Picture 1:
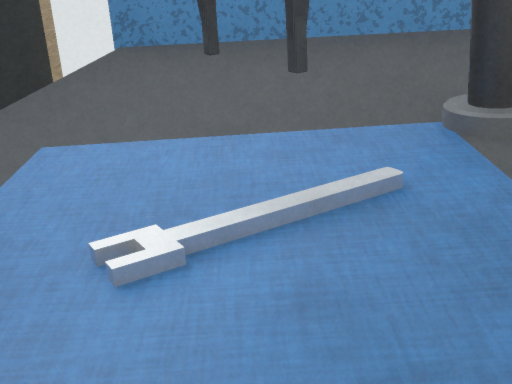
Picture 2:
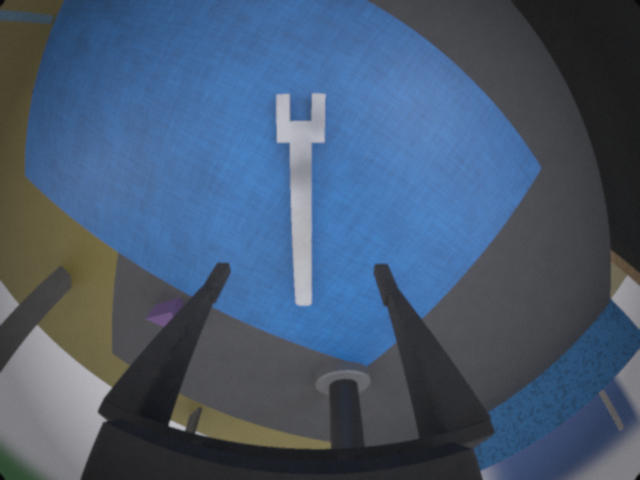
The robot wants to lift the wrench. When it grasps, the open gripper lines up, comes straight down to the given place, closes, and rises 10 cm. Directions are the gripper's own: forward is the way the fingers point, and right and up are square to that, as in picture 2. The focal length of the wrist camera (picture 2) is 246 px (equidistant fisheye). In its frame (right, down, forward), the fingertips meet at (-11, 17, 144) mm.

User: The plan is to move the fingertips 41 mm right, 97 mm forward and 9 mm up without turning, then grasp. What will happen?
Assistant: A finger hits the wrench on the way in.

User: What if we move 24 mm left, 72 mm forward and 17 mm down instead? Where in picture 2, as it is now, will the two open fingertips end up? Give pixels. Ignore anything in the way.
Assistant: (233, 239) and (328, 240)

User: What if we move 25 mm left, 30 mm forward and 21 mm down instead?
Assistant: (217, 267) and (329, 270)
